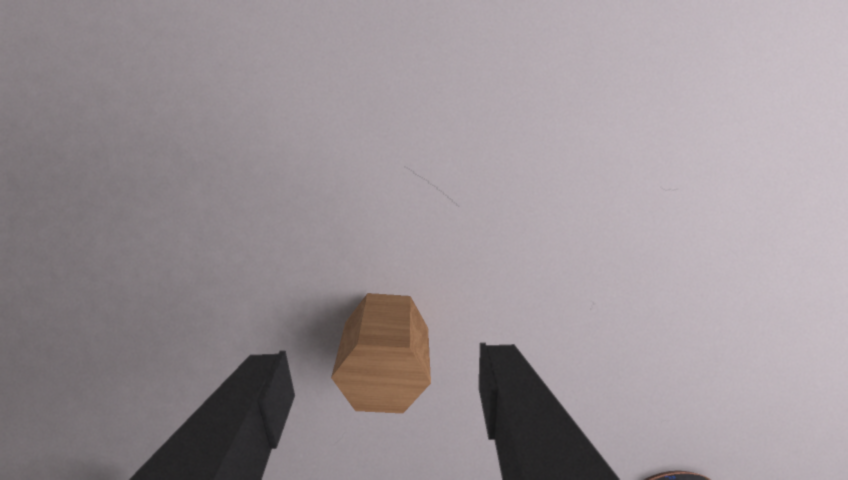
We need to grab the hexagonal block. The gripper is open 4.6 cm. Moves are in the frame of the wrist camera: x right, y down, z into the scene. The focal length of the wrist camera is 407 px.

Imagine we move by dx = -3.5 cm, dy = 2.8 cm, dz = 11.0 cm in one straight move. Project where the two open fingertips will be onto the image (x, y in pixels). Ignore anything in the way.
[293, 357] and [382, 353]

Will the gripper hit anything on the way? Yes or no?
Yes
